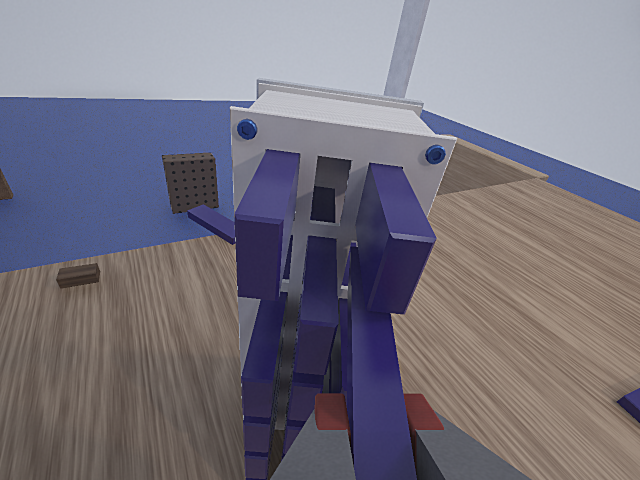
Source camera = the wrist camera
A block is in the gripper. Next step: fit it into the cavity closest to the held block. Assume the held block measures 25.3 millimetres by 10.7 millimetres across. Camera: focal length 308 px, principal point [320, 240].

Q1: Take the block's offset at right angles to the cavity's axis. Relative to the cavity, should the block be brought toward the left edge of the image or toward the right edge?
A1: It should be brought toward the left edge.
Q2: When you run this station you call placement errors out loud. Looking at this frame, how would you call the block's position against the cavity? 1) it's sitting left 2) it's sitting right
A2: 2
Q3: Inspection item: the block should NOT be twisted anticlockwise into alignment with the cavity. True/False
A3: True
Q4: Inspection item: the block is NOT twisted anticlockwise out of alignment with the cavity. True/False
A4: False
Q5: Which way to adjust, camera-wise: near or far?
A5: Far.
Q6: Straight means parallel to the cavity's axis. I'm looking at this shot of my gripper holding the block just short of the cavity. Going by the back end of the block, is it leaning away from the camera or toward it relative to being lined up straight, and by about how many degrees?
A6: Toward the camera, 2°
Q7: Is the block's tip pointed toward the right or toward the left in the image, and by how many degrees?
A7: Toward the right, 2°
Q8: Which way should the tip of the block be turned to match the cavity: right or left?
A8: Left
